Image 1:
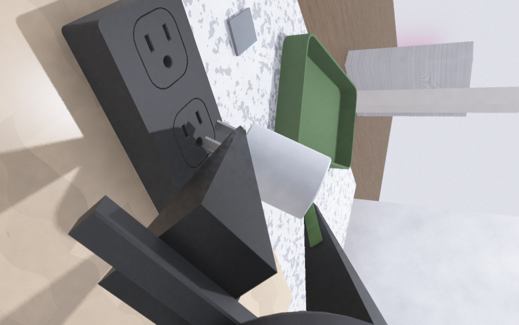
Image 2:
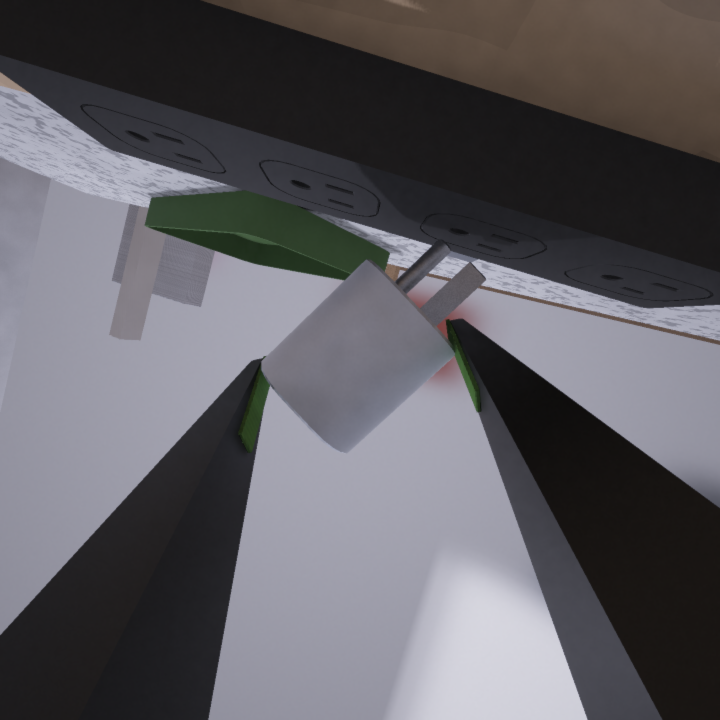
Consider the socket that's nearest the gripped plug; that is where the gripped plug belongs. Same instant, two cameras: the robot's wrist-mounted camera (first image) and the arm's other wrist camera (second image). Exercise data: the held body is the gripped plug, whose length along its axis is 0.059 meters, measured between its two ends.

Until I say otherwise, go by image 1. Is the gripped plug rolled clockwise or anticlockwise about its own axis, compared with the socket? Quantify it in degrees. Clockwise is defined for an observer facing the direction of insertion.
6 deg anticlockwise

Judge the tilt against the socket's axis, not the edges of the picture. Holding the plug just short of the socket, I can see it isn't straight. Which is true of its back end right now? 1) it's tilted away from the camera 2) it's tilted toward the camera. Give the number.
1

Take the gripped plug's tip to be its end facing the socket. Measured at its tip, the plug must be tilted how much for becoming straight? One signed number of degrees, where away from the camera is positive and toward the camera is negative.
+21°

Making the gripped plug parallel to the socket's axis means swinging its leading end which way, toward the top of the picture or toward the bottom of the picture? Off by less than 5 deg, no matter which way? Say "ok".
Down

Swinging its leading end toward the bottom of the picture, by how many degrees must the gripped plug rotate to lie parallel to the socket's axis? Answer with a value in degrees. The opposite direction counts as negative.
23

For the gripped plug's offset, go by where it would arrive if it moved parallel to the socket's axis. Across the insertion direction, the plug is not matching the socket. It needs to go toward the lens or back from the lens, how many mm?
Toward the lens, 1.5 mm.
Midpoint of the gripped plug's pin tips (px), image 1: (208,139)
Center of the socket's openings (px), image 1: (195,132)
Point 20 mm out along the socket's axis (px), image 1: (229,134)
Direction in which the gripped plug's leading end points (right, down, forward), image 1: [-0.90, -0.42, 0.08]
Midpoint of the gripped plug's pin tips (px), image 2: (460,260)
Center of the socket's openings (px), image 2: (479,238)
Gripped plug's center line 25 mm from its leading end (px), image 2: (393,324)
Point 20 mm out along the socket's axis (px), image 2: (457,310)
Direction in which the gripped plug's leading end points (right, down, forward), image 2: [0.72, -0.68, -0.10]
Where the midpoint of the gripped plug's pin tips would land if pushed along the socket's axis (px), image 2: (468,234)
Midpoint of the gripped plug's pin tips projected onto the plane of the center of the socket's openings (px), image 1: (197,138)
